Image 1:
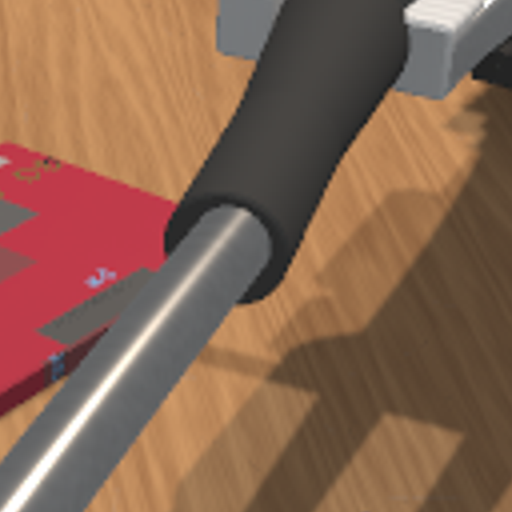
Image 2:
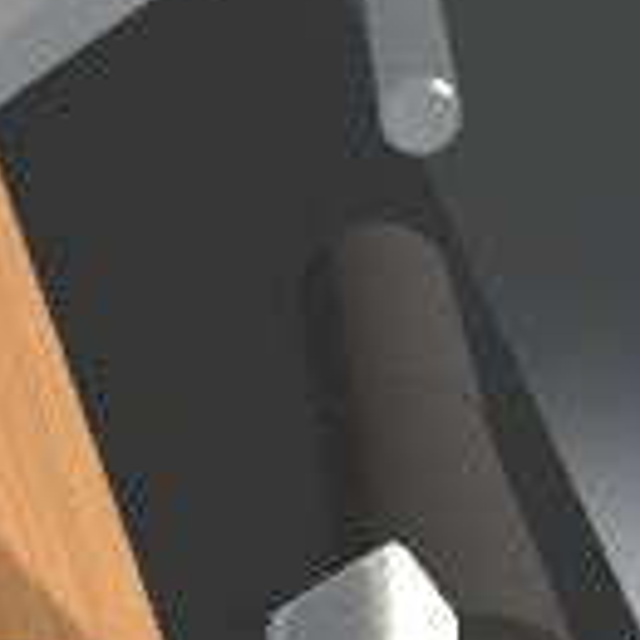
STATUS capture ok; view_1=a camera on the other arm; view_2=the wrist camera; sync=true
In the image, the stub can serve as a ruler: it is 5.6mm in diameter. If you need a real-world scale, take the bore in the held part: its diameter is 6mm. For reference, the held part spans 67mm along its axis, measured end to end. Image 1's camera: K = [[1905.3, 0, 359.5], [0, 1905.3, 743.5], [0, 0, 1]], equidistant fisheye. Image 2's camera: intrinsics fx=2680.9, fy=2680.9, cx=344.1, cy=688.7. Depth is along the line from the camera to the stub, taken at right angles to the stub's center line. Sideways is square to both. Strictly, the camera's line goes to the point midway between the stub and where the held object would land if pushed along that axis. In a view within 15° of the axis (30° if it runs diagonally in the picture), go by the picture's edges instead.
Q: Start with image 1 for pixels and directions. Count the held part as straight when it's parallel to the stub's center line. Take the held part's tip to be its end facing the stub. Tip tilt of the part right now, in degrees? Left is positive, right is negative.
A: -5°
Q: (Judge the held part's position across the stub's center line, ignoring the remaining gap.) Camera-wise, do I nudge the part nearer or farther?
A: nearer
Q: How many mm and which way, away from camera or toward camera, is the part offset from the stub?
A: 9 mm away from the camera.
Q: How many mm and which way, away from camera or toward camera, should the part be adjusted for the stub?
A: 9 mm toward the camera.
